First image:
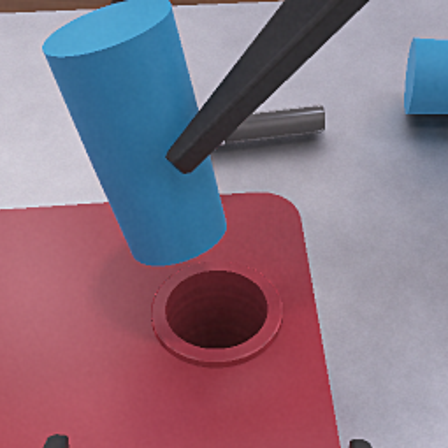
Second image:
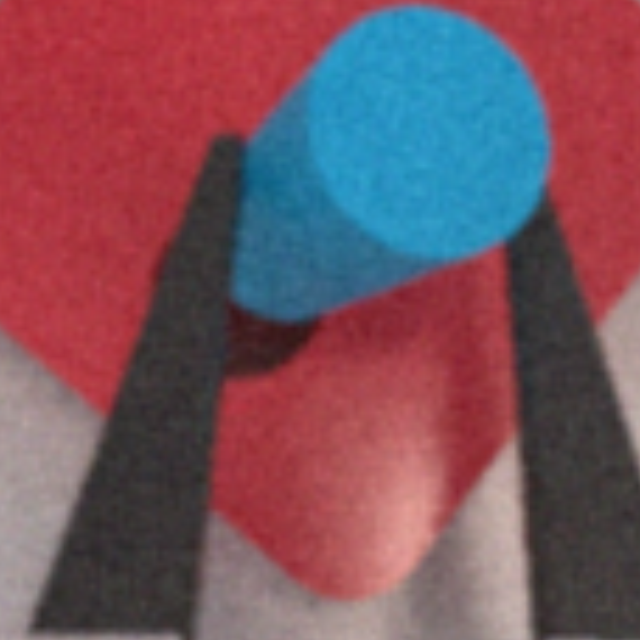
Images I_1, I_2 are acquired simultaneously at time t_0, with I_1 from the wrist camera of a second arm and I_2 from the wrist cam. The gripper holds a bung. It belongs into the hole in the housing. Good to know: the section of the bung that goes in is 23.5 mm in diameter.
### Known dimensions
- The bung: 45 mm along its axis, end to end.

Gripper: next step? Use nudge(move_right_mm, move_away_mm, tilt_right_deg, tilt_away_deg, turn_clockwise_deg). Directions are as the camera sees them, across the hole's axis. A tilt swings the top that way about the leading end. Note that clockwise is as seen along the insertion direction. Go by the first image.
nudge(7.5, -3.4, 13, -16, 0)
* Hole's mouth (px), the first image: (216, 308)
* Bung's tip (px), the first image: (178, 237)
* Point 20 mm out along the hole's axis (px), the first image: (214, 246)
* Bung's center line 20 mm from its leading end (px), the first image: (149, 151)
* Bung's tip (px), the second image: (286, 231)
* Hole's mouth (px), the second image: (237, 291)
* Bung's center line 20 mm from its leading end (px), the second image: (342, 192)
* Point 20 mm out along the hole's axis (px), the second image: (223, 259)
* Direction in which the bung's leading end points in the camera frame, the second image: [-0.36, 0.28, 0.89]
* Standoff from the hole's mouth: 19.9 mm
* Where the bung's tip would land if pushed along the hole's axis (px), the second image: (293, 265)
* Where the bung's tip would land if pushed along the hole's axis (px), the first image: (183, 299)
